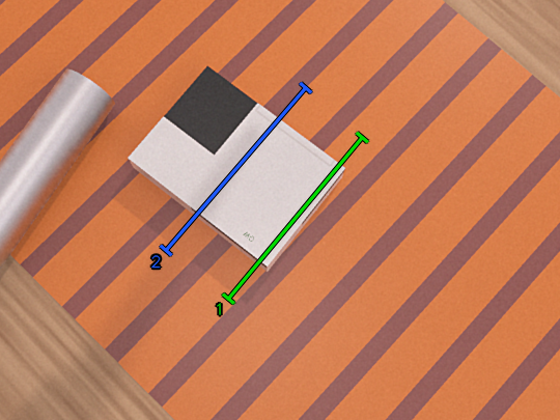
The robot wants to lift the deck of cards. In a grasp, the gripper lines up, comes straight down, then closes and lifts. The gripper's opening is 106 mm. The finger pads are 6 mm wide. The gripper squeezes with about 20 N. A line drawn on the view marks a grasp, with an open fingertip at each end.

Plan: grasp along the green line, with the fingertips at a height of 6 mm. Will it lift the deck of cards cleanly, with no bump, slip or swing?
Yes.
